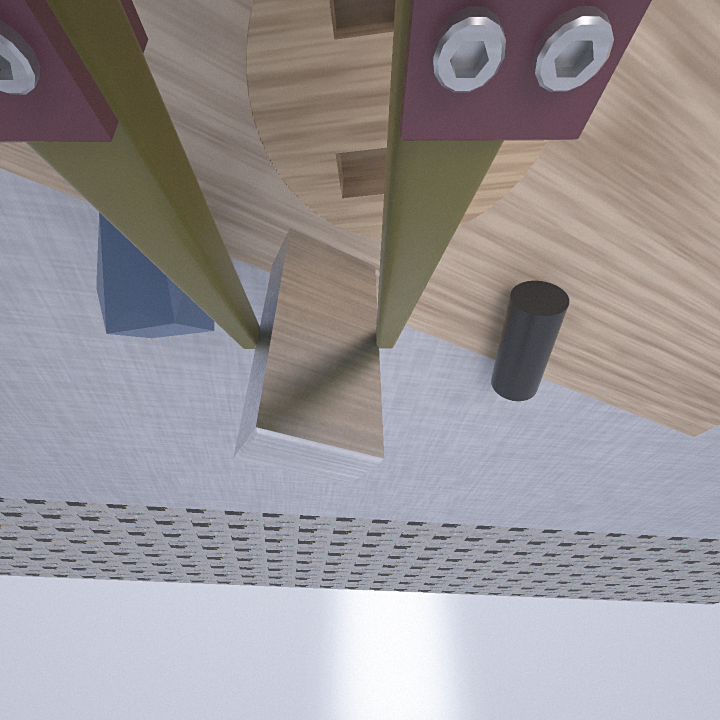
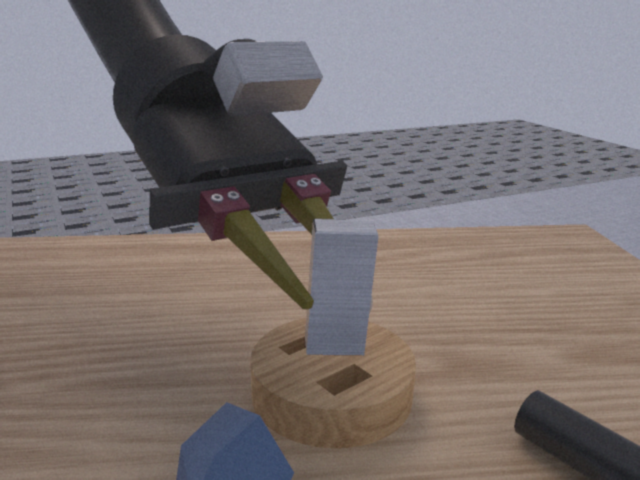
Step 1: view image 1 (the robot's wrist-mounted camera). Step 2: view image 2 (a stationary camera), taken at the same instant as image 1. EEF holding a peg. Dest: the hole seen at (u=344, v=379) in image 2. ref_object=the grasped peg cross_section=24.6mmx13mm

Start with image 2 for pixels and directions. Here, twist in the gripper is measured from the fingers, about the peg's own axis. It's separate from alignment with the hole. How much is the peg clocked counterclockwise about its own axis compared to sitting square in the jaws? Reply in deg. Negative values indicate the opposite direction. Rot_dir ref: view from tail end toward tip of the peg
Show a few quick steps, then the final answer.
Across its tip, its midline runs from (307, 346) to (360, 347)
Square in the fingers, that would run from (311, 354) to (355, 339)
So it's rolled about 29° clockwise
Answer: -29
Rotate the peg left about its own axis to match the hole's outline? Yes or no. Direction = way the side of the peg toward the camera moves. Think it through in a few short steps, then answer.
Across its tip, its midline runs from (307, 346) to (360, 347)
Matched to the hole, that would run from (313, 356) to (353, 338)
So it's rolled about 36° left
Answer: no
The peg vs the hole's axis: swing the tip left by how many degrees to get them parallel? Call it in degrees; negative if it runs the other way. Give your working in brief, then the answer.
Tip at (333, 347)
50 mm back along its center line: (343, 243)
If it were straight, that would be at (337, 240)
The difference has a component of 6.0 px right
At about 2.5 px/mm, that's 6.0 / 2.5 = 2.4 mm
Its tail end leans asin(2.4 / 50) = 3° that way, so its tip points left
Answer: -3
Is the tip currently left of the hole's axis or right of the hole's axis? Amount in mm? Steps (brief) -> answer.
Tip at (333, 347), hole at (344, 379)
Gap along the axis ≈ 29.7 mm
Pushed straight in, it lands at (331, 403)
Its miss has a component of 11.8 px left
Scale that way ≈ 2.14 px/mm
Offset = 11.8 / 2.14 = 5.5 mm
Answer: left, 5.5 mm
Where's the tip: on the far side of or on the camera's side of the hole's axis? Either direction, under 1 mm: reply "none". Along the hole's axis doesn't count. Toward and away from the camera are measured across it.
camera's side
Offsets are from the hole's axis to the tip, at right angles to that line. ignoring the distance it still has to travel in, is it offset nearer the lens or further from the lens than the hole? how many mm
nearer the lens, 19.1 mm
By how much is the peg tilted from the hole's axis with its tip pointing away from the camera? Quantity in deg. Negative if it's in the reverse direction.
+3
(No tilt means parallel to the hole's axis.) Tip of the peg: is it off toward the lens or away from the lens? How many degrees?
Away from the lens, 3°
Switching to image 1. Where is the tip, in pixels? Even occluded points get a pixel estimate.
(323, 263)
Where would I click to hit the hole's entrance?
(380, 172)
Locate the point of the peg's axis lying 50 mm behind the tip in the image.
(311, 426)
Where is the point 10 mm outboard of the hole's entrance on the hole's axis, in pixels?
(381, 187)
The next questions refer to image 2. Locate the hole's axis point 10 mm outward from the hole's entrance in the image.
(345, 361)
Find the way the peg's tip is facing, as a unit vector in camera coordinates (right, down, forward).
[-0.07, 0.90, 0.42]
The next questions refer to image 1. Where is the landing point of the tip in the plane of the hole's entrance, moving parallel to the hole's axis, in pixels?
(329, 210)
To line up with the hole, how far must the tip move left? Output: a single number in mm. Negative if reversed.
-15.3
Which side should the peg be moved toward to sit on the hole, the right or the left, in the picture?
right
